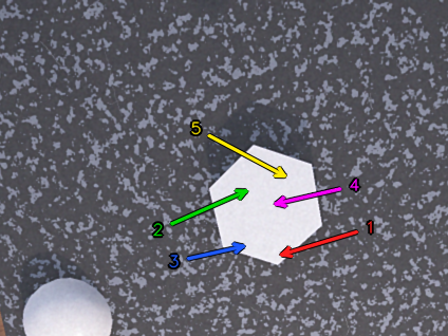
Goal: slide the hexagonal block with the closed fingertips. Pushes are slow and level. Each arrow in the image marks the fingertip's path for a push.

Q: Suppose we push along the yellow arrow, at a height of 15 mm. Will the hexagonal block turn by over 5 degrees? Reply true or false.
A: true
